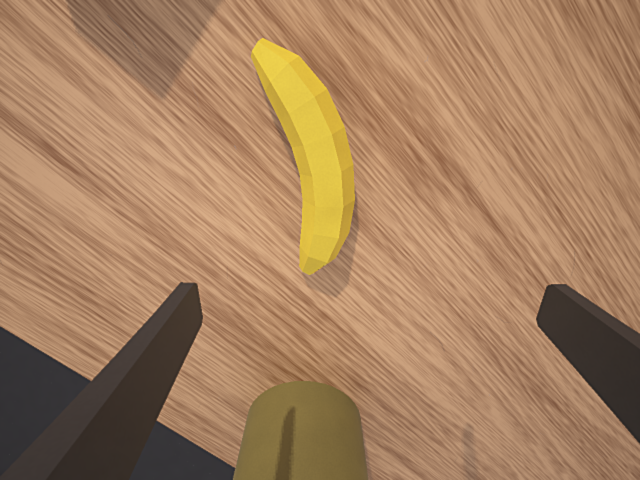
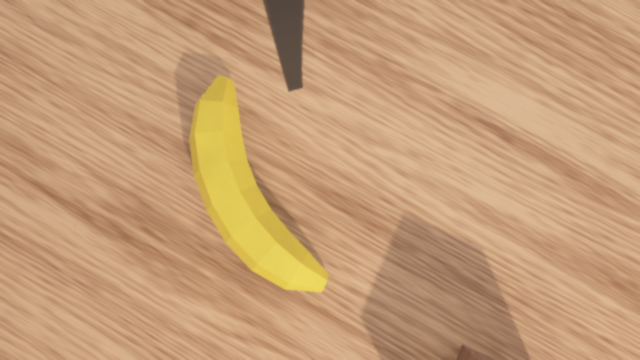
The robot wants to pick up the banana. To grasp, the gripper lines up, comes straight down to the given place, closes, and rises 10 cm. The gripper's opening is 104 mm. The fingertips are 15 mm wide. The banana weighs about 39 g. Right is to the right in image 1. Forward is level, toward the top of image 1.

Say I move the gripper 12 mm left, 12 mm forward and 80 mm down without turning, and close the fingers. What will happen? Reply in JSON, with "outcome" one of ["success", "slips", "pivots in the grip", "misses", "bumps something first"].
{"outcome": "success"}
